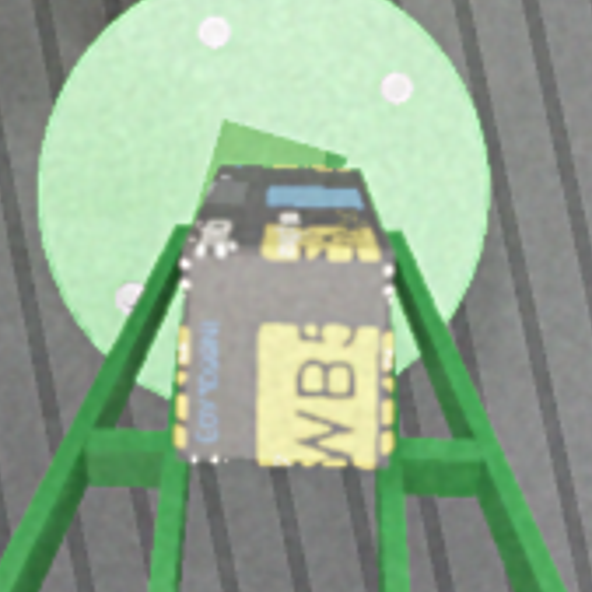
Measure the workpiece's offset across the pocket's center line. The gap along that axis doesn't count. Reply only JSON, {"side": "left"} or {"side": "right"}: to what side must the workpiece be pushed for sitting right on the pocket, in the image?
{"side": "left"}
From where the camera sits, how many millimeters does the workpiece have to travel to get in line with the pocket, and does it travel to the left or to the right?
2.2 mm, to the left
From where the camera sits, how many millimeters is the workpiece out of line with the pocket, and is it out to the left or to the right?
2.2 mm, to the right
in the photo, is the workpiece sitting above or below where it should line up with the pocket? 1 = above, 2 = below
2
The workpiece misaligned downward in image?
Yes
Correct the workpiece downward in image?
No
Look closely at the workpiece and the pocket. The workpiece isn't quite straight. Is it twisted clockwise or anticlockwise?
anticlockwise
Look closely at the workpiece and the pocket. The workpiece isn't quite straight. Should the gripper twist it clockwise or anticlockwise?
clockwise
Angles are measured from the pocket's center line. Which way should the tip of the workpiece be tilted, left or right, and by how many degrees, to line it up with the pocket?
Left, 2.5 degrees
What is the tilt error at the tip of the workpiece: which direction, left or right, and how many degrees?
Right, 2.5°
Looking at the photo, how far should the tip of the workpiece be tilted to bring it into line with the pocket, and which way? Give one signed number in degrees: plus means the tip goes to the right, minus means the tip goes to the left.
-2.5°
